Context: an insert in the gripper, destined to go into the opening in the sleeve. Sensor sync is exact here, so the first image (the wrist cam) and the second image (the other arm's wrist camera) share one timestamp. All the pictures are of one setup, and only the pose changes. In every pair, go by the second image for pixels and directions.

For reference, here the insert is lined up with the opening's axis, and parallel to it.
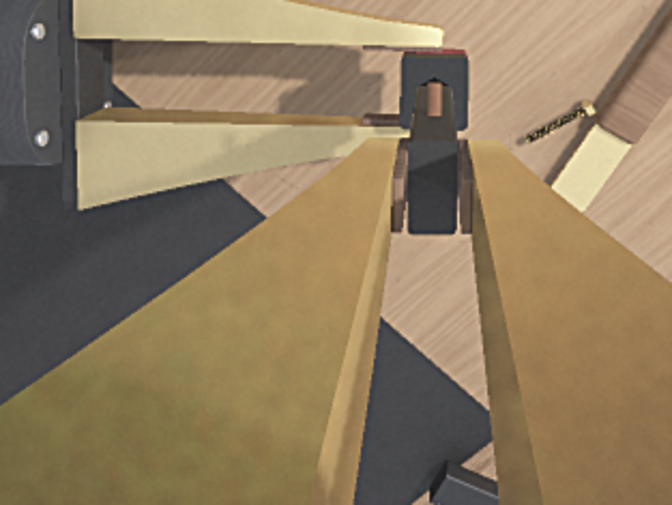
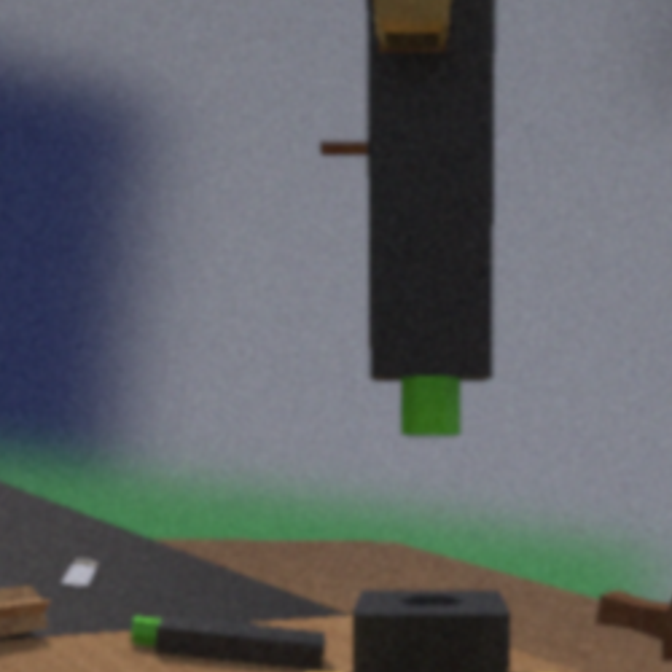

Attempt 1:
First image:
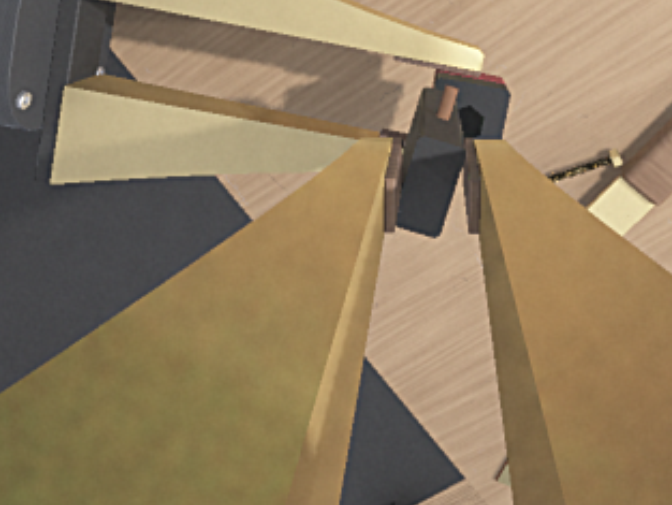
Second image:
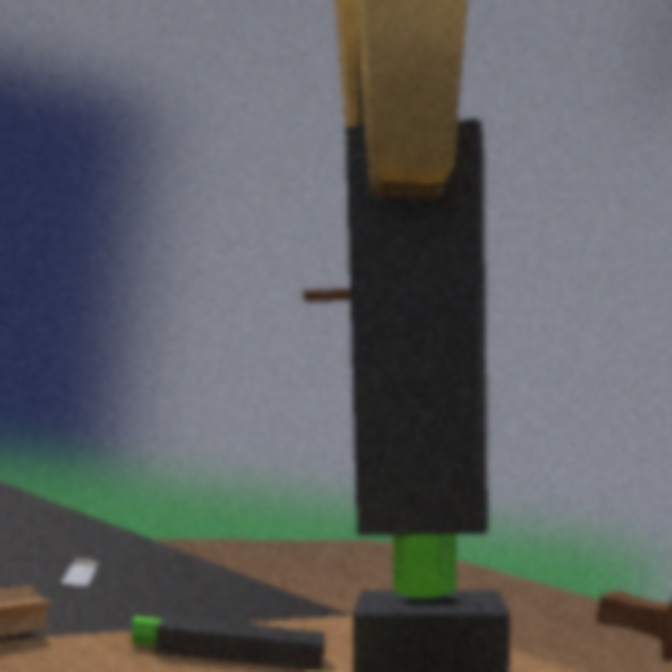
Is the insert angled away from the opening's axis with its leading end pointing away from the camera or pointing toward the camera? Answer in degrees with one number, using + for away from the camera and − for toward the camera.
-0.2
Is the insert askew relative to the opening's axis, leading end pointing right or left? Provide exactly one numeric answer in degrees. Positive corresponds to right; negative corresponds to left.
1.1
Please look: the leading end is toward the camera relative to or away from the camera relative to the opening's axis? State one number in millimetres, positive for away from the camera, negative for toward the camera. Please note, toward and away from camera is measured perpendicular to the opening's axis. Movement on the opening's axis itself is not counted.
-10.9
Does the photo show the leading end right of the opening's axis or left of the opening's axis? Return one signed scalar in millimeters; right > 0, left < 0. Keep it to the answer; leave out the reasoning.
-0.9

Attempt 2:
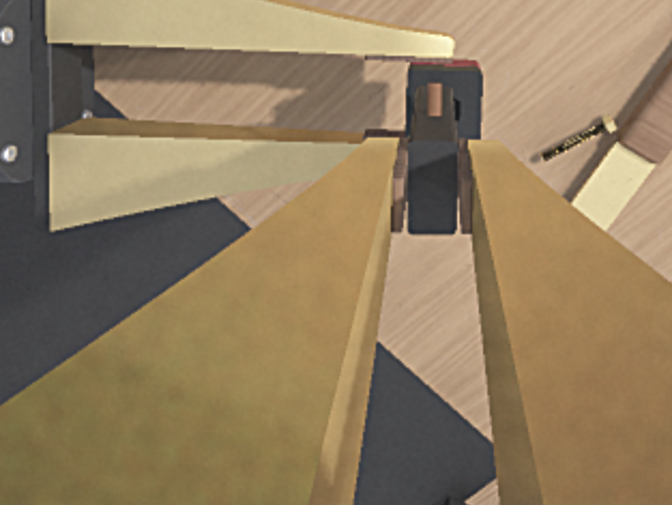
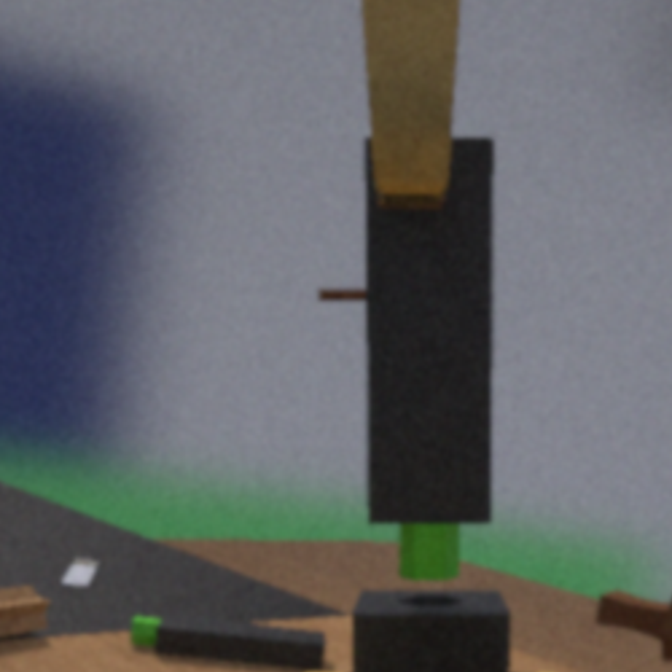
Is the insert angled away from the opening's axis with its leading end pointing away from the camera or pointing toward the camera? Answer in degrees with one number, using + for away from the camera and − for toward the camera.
-0.4
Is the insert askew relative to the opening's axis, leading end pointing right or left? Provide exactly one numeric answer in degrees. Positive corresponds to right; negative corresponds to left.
0.0
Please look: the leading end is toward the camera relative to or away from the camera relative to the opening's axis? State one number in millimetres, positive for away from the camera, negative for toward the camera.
-2.8
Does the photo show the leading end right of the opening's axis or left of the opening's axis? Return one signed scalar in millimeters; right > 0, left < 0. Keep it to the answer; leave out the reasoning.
-0.2

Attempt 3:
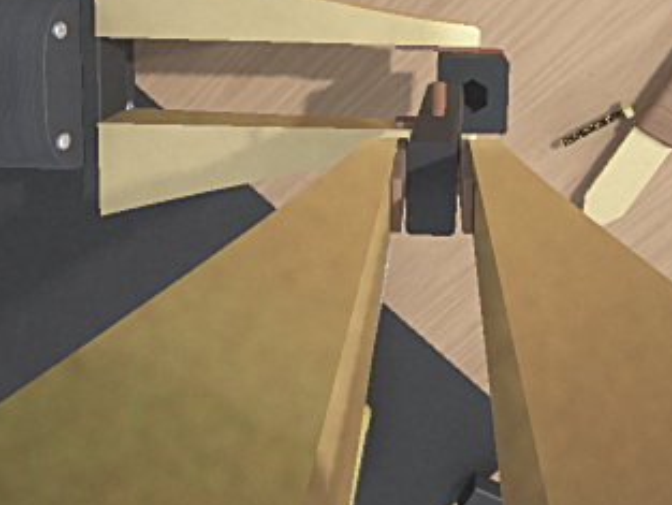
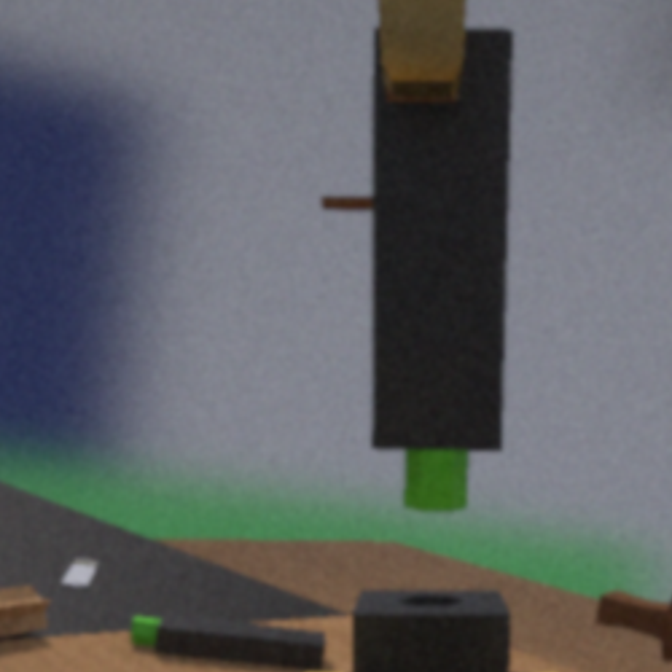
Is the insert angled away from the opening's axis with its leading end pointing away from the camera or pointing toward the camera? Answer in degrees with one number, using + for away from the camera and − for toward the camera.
2.4
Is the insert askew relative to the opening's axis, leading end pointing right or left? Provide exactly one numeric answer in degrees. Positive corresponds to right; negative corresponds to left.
-0.8
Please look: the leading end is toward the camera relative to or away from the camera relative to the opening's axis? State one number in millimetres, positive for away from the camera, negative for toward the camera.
-8.2
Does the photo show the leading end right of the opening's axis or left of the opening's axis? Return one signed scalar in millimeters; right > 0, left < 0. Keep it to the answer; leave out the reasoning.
0.8
